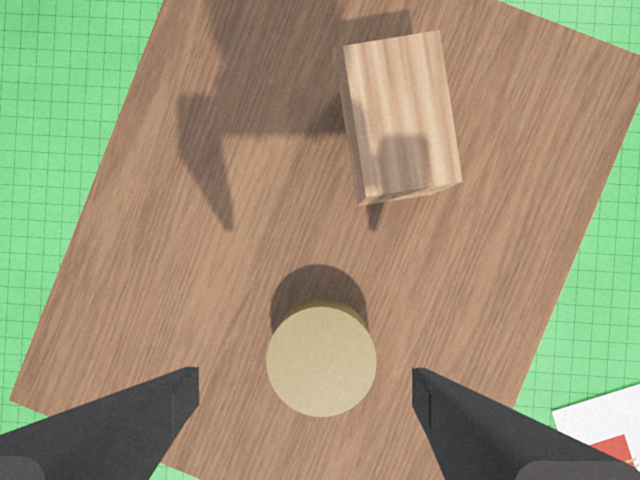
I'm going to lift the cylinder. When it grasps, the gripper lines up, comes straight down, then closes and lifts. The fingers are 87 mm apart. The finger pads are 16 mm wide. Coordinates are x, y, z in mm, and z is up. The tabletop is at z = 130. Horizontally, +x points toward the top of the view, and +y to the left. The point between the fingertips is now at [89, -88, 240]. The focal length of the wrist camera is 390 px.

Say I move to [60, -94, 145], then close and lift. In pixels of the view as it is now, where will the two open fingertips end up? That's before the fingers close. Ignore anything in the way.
[255, 376] and [388, 376]

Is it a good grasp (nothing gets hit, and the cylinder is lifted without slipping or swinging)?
Yes.

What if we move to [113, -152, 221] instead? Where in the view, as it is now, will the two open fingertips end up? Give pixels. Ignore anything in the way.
[351, 320] and [544, 320]

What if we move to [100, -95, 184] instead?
[244, 327] and [402, 328]

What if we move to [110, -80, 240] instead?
[177, 336] and [389, 337]

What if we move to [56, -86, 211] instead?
[213, 431] and [393, 433]

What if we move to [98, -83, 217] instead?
[204, 349] and [390, 349]

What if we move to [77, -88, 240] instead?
[199, 415] and [411, 416]

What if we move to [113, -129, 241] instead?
[298, 330] and [515, 330]
